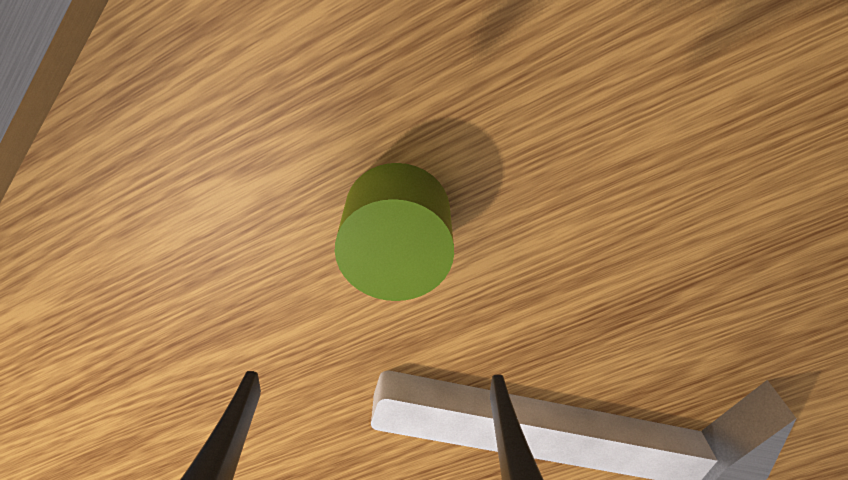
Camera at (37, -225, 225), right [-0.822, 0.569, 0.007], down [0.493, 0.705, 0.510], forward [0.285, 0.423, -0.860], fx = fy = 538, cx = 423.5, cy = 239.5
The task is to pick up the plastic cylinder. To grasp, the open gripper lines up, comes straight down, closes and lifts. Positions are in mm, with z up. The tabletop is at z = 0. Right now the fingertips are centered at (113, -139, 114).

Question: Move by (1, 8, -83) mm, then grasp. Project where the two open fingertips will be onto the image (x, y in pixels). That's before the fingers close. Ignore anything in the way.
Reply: (321, 248) and (476, 251)

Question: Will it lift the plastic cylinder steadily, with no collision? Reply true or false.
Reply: true

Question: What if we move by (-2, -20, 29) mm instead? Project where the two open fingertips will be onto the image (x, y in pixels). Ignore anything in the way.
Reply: (169, 421) and (466, 425)

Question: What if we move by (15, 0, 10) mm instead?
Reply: (210, 430) and (449, 433)

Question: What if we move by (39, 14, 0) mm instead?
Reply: (201, 460) and (409, 462)

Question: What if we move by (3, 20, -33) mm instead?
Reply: (317, 351) and (503, 353)
